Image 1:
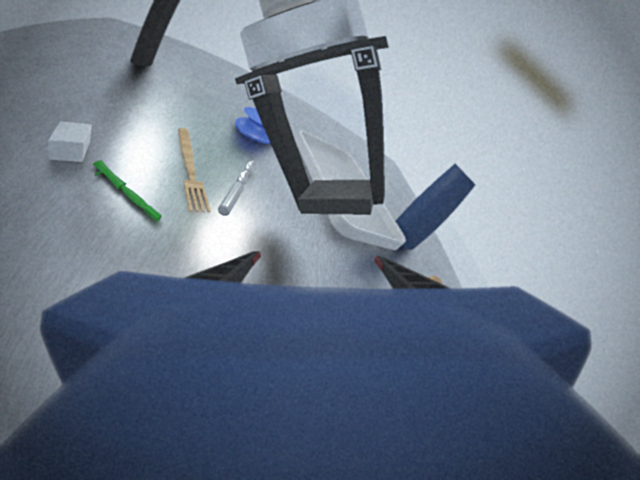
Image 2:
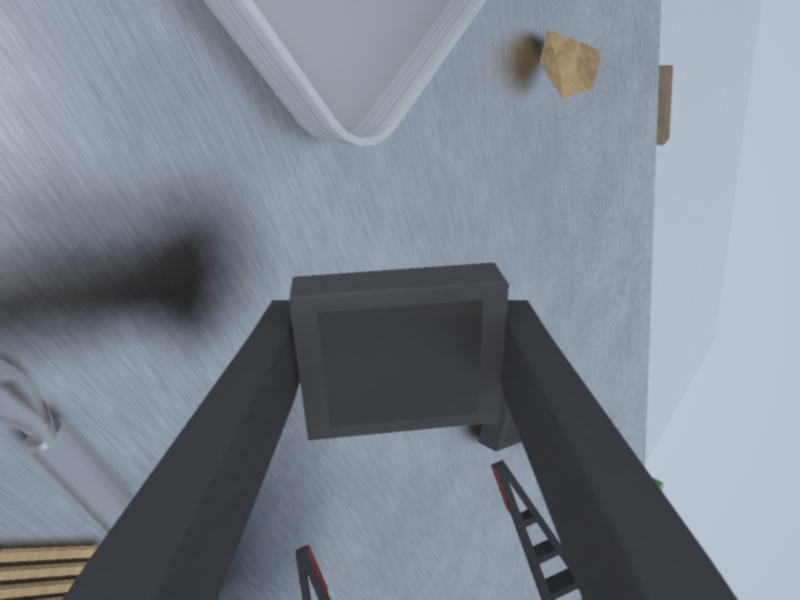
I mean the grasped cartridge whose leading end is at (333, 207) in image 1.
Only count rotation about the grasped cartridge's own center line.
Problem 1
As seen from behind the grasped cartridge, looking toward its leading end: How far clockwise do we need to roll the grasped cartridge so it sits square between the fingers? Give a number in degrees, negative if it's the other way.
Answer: 6
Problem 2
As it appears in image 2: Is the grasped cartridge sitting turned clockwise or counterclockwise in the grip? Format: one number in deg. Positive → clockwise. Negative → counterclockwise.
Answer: -6
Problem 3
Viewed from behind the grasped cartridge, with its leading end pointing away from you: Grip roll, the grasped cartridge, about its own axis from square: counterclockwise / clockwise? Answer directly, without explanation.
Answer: Counterclockwise
